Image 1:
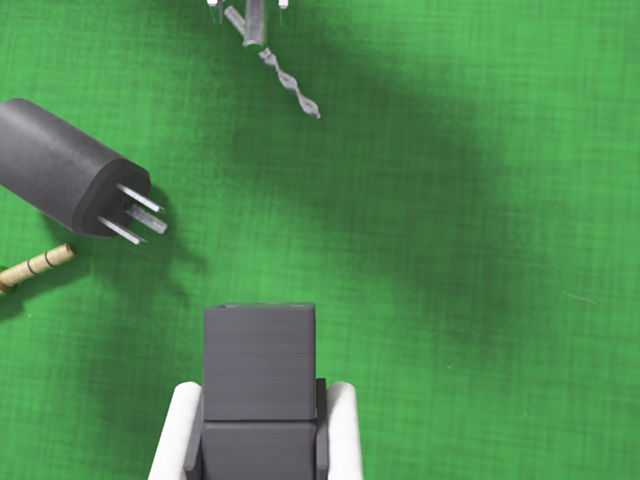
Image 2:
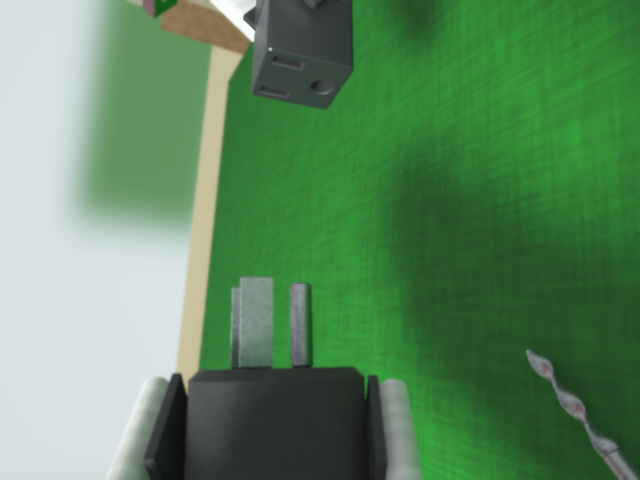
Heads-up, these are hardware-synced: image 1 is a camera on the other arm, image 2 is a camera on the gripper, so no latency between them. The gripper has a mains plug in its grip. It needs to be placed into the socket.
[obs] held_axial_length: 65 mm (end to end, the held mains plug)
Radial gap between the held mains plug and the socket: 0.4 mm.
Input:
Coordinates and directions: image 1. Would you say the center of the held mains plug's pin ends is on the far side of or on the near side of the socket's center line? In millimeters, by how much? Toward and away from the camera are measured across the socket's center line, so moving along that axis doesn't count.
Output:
Near side, 5.2 mm
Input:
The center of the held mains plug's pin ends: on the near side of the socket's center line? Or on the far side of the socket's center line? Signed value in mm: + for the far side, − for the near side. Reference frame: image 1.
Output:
-5.2
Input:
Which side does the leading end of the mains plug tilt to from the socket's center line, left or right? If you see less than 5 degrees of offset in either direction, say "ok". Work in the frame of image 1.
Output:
ok
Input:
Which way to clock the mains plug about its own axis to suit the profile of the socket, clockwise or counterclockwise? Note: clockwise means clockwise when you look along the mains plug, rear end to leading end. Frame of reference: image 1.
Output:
Clockwise
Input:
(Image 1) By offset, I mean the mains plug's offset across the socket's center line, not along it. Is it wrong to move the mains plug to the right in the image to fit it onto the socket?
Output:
No
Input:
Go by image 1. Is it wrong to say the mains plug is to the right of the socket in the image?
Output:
Yes
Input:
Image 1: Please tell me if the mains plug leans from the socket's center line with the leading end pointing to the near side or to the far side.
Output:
Near side
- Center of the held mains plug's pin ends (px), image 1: x=252, y=32
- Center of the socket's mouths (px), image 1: x=265, y=304
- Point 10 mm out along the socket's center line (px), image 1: x=265, y=254
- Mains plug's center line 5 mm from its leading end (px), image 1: x=252, y=8
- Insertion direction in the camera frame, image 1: [0.01, 1.00, -0.09]
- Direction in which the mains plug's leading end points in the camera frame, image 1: [-0.01, 0.99, -0.12]
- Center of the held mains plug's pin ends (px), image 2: x=274, y=282
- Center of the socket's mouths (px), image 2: x=300, y=82
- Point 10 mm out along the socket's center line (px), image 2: x=299, y=117
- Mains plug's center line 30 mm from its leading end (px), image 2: x=274, y=430
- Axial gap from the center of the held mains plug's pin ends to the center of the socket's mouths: 53.4 mm
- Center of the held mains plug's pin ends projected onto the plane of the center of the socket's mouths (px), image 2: x=281, y=73
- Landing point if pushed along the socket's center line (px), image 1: x=250, y=306
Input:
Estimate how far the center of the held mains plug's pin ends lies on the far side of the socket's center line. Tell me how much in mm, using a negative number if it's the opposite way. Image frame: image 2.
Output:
-3.6
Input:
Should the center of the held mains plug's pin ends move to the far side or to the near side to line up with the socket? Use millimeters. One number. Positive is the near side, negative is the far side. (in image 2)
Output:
-3.6
